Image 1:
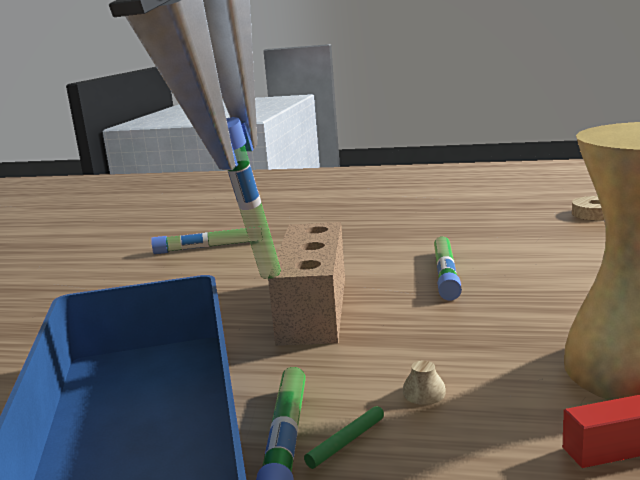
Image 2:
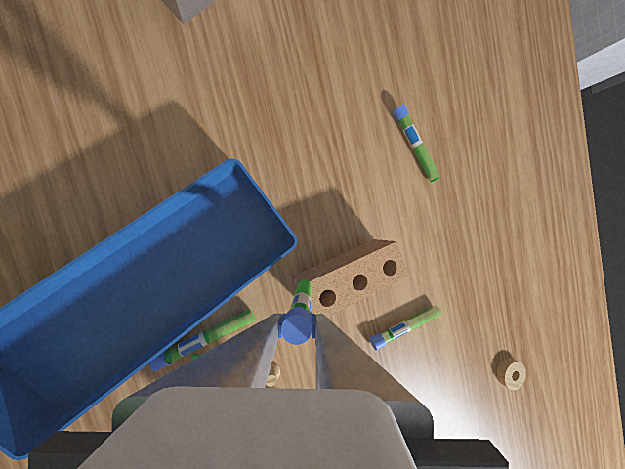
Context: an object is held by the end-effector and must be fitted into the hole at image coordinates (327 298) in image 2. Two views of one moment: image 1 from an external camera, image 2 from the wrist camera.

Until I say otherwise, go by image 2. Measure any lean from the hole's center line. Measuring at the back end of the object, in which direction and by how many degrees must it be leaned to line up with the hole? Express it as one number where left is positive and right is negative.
-15.4°
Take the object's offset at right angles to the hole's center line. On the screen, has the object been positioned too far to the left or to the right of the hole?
It has been positioned too far to the left.
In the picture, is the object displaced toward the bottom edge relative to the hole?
No
